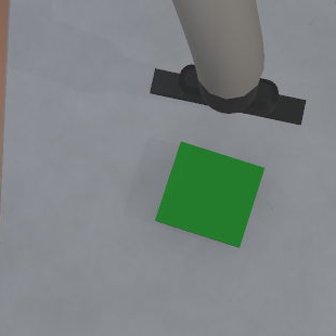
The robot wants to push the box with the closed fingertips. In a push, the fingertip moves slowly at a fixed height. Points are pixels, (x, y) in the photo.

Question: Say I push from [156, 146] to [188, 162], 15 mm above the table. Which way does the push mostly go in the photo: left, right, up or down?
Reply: right

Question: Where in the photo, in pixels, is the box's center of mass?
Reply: [210, 195]

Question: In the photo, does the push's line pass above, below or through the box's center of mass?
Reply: Above it

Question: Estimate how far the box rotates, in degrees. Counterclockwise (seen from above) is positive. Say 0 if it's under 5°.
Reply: -13
